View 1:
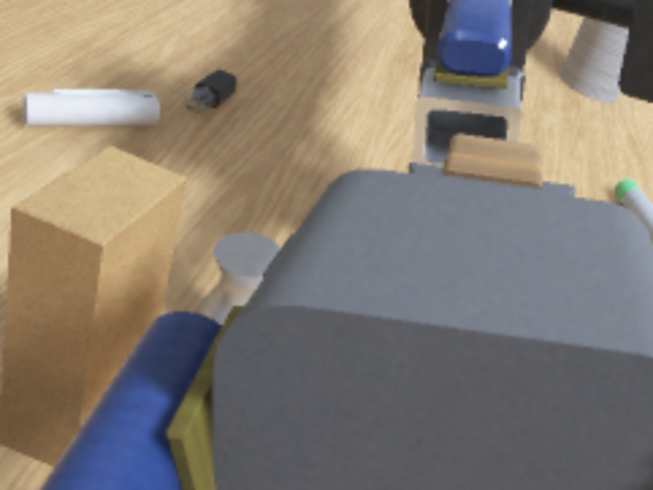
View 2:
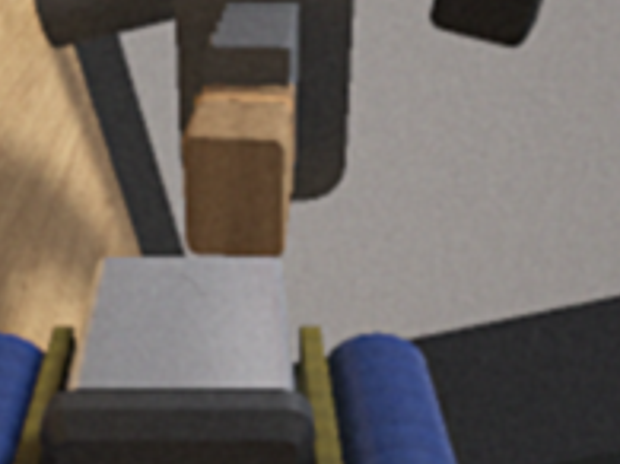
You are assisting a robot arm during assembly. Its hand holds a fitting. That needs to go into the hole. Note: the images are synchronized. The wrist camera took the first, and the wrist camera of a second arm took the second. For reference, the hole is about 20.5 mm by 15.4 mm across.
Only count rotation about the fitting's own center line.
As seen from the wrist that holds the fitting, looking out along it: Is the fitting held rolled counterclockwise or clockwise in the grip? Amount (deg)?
clockwise, 7°
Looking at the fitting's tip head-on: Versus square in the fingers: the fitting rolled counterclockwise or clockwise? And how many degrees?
counterclockwise, 7°
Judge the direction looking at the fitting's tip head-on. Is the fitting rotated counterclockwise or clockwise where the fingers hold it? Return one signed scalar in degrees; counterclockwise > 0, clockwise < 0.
7
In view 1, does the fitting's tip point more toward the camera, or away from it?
away
